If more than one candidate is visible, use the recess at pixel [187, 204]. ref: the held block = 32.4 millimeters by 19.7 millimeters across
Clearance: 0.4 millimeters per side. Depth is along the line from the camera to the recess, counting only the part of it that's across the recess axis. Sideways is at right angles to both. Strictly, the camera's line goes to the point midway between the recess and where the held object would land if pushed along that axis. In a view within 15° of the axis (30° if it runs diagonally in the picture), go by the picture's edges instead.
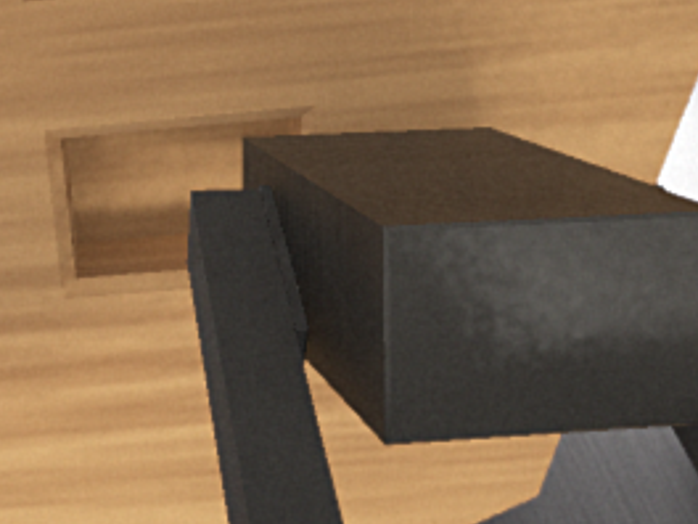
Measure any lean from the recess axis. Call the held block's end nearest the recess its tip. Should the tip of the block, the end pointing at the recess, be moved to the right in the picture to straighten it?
Yes
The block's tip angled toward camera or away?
away
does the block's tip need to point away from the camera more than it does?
no
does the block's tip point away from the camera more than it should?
yes
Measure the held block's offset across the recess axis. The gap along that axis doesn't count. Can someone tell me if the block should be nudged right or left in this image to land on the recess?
It should be nudged left.
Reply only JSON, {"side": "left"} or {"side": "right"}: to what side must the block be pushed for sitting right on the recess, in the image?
{"side": "left"}
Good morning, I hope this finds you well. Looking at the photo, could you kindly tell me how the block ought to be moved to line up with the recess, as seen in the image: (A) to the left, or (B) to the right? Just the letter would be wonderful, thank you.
A
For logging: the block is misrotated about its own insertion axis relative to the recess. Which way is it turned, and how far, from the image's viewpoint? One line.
clockwise 5 degrees
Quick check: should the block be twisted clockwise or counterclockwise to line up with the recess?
counterclockwise
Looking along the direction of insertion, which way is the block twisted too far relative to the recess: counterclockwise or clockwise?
clockwise
